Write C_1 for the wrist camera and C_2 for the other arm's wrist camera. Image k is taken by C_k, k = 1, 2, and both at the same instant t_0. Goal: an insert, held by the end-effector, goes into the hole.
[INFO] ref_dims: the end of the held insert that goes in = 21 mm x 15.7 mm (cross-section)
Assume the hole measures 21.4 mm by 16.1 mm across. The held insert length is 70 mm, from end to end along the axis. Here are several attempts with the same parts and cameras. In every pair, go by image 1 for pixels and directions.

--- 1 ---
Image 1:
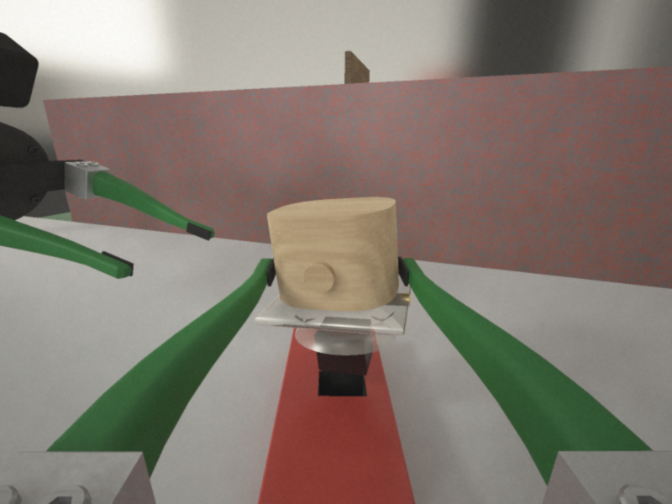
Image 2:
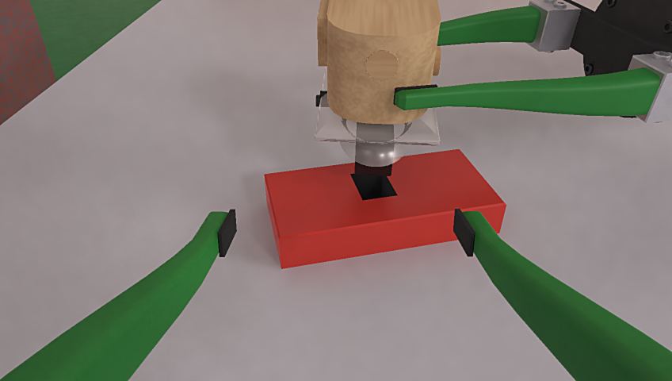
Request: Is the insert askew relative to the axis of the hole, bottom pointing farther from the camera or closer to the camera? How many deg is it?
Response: Closer, 0.9°
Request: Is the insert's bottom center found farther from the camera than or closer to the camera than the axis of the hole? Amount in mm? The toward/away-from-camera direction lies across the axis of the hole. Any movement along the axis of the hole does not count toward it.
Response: Farther, 0.2 mm
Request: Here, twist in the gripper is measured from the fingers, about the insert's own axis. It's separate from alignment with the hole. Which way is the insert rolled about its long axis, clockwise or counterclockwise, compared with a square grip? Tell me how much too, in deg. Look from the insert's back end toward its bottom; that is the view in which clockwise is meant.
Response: Clockwise, 16.9°
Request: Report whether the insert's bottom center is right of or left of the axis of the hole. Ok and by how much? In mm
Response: Right, 2.0 mm
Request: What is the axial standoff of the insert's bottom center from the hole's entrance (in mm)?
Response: 11.3 mm

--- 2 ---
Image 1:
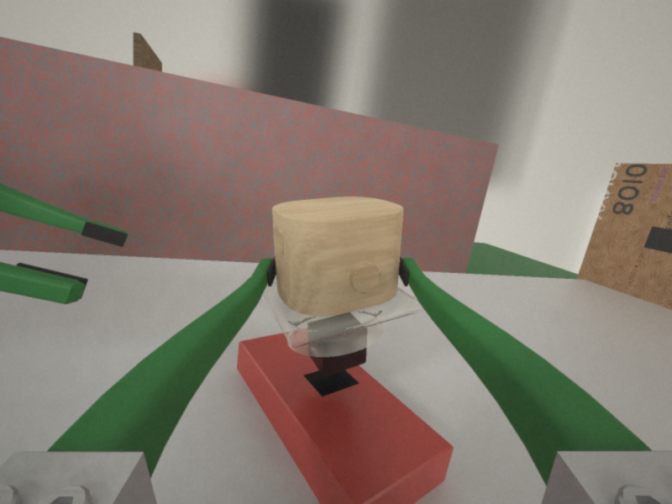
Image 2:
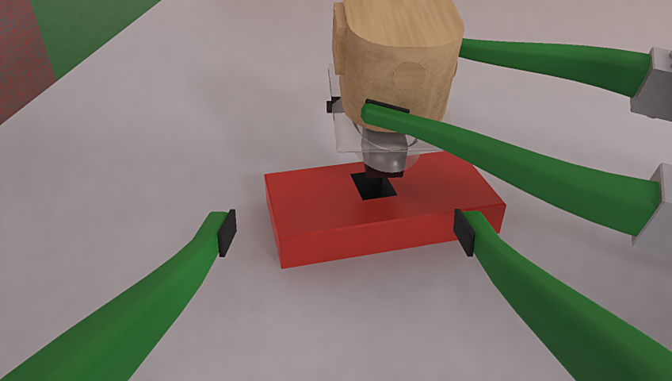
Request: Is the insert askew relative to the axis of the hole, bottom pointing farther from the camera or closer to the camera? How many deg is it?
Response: Farther, 6.6°
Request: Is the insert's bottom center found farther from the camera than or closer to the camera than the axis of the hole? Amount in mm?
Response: Closer, 2.7 mm
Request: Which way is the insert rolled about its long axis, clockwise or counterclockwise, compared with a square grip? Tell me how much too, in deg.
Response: Counterclockwise, 25.9°
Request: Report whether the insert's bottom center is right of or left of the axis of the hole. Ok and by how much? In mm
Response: Right, 1.0 mm
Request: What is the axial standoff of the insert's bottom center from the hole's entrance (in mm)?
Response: 12.3 mm

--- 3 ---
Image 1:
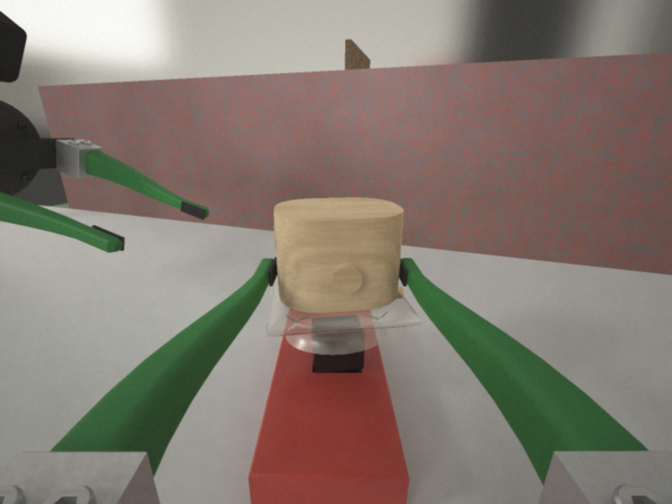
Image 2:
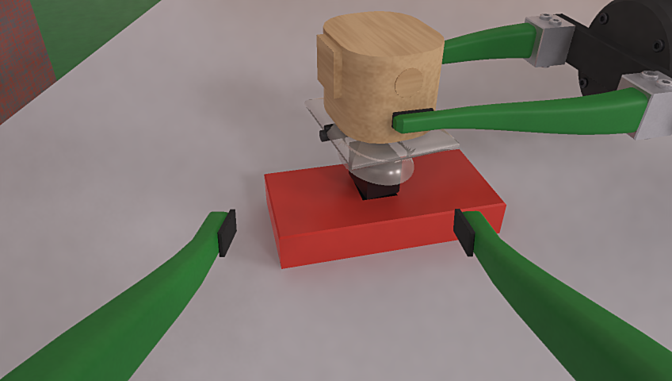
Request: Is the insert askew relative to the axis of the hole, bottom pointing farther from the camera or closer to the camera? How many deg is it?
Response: 0.0°
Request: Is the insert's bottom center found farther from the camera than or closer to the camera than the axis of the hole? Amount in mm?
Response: 0.0 mm
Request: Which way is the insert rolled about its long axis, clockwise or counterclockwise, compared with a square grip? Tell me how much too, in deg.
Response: Counterclockwise, 7.4°
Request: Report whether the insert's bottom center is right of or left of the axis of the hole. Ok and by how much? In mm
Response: 0.0 mm
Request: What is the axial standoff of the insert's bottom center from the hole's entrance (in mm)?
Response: 0.3 mm

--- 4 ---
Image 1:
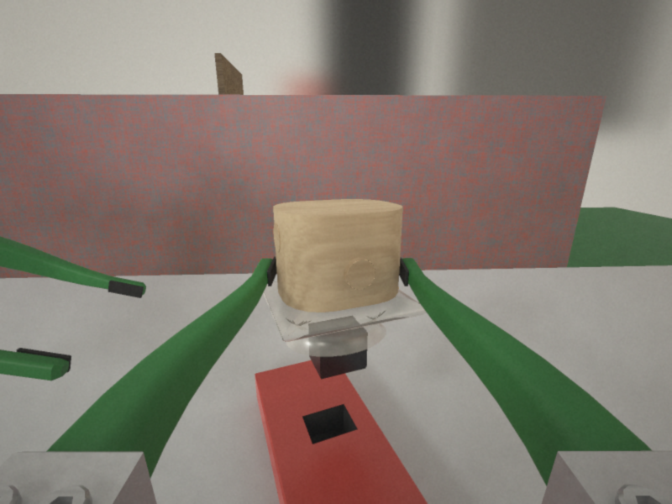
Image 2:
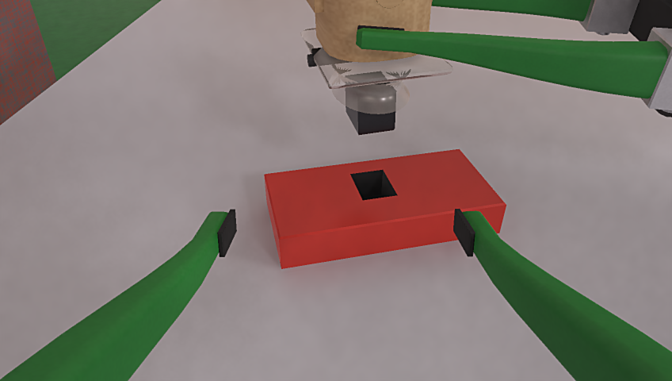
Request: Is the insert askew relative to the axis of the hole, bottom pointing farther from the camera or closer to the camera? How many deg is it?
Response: Closer, 2.0°
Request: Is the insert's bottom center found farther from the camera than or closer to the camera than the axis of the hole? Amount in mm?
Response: Farther, 3.2 mm
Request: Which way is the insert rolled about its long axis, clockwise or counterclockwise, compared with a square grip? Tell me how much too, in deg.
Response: Counterclockwise, 20.3°
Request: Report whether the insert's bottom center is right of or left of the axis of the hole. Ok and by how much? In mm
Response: Right, 3.7 mm
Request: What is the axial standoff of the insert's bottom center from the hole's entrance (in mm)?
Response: 29.7 mm

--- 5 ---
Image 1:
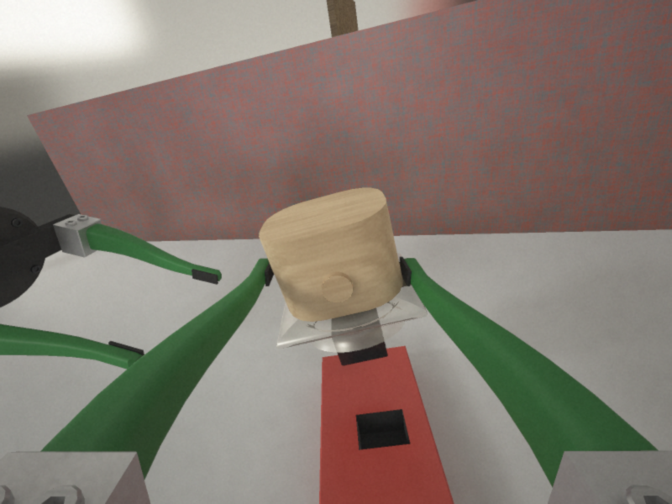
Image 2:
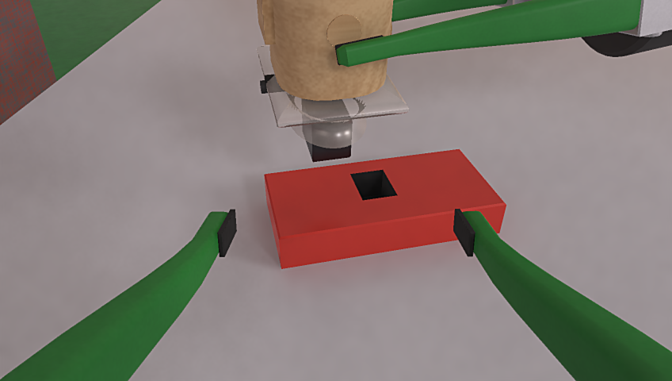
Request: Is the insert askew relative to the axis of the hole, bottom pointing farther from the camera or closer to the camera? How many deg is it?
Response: Closer, 0.3°
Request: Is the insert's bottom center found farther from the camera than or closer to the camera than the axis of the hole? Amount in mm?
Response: Farther, 22.4 mm
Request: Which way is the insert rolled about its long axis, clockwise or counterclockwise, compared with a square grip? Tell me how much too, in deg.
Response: Counterclockwise, 0.6°
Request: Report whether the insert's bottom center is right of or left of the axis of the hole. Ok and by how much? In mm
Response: Left, 2.3 mm
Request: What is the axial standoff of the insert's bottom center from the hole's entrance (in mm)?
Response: 25.0 mm
